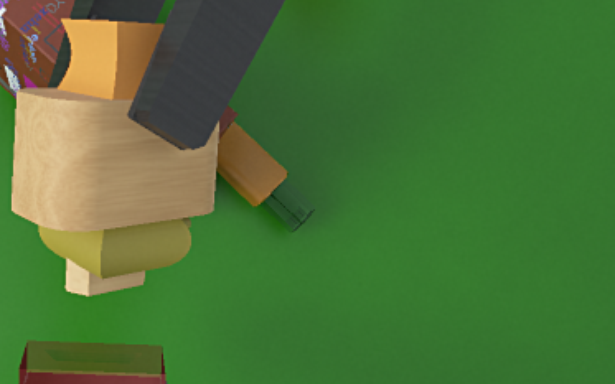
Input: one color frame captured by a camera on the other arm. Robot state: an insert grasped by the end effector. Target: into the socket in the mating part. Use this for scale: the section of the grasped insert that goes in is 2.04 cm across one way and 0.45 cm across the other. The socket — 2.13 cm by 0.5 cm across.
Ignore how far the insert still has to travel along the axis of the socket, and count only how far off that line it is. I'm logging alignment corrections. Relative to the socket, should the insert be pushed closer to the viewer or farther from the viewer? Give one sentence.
It should be pushed closer to the viewer.
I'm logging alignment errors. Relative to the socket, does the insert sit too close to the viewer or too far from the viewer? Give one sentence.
It sits too far from the viewer.
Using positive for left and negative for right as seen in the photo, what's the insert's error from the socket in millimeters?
-3.4 mm
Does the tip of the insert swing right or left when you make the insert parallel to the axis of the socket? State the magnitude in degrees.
Right, 2.2 degrees
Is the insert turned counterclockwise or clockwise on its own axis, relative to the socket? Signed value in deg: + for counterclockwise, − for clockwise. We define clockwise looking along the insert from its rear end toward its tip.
+37.7
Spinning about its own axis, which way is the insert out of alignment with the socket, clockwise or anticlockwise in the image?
It's out anticlockwise.
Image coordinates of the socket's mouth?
[93, 356]
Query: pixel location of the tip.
[110, 287]
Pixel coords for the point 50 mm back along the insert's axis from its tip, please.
[124, 55]
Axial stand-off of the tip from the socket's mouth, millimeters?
13.8 mm
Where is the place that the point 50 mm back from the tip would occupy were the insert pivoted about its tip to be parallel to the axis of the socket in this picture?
[115, 54]
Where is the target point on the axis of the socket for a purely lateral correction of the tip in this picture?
[94, 292]
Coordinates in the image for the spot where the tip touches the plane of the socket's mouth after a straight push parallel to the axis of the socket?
[109, 349]
